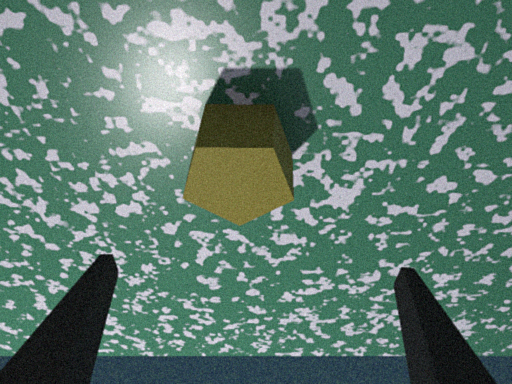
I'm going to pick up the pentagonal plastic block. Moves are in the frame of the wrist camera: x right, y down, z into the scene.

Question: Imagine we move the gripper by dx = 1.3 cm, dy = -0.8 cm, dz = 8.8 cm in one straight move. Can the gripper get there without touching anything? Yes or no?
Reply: Yes

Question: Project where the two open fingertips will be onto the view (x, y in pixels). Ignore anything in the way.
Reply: (203, 215) and (364, 222)
